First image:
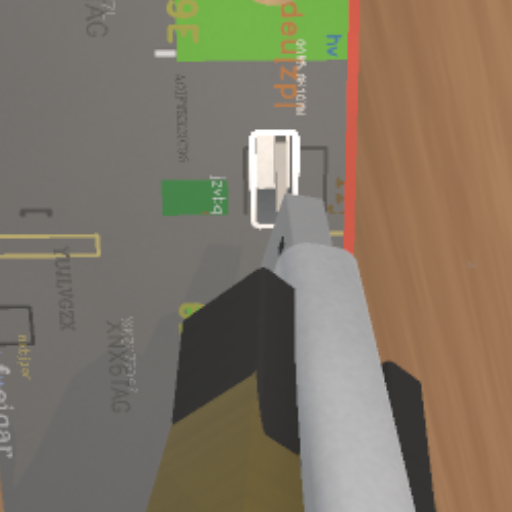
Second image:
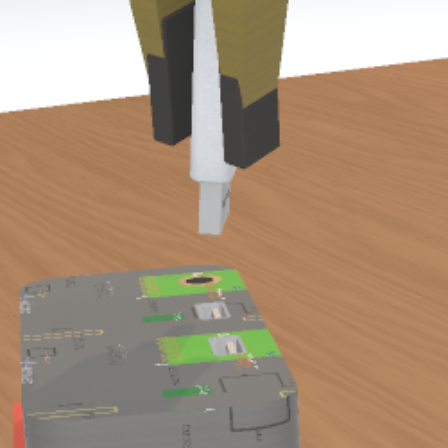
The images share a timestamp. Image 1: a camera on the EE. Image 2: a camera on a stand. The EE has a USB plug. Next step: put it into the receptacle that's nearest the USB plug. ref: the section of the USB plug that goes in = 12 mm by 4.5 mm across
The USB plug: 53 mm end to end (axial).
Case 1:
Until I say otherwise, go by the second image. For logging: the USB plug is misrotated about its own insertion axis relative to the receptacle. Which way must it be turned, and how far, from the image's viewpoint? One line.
counterclockwise 15 degrees
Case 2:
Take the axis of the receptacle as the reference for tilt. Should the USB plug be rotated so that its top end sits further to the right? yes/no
no
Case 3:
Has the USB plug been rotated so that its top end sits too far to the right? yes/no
yes
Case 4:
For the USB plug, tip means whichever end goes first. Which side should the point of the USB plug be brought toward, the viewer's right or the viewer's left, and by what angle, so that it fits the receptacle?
The viewer's right, 5°
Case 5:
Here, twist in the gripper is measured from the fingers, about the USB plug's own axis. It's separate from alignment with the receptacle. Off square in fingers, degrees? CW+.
-30°
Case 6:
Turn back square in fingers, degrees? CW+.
+30°
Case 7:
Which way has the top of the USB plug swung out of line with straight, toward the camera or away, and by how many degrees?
Toward the camera, 12°
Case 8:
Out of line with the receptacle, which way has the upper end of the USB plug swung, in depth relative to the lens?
Toward the lens
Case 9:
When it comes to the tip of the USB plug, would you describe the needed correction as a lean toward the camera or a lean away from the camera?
Toward
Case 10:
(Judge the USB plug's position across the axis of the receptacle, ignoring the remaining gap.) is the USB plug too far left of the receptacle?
no
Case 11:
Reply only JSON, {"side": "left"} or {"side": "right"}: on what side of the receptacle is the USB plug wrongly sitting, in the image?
{"side": "right"}
